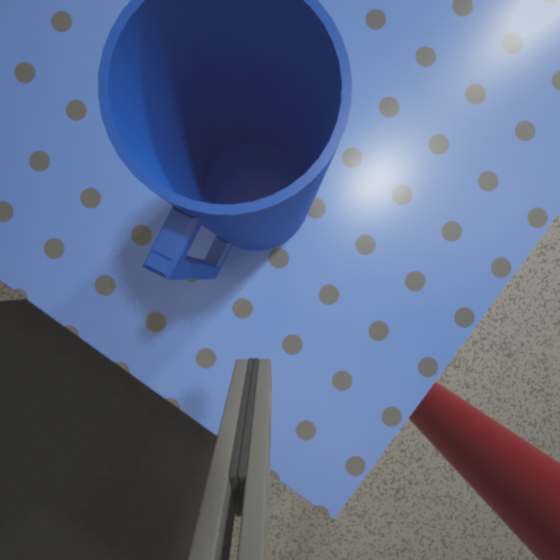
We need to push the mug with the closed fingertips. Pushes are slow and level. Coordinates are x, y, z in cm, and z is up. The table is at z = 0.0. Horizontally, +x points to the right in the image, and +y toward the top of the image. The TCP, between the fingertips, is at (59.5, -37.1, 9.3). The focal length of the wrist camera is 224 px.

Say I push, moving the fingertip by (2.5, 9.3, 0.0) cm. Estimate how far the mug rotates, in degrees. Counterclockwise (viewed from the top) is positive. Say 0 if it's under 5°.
31

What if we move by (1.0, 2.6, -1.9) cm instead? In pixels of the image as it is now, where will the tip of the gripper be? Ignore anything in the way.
(280, 302)

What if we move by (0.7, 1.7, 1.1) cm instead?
(271, 340)

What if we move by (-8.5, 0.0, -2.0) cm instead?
(81, 357)

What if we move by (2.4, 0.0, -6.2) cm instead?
(301, 334)

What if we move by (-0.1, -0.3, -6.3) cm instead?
(262, 338)

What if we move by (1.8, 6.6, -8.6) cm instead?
(289, 241)

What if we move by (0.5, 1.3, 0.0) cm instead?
(266, 342)

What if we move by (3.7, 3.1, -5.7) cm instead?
(320, 289)
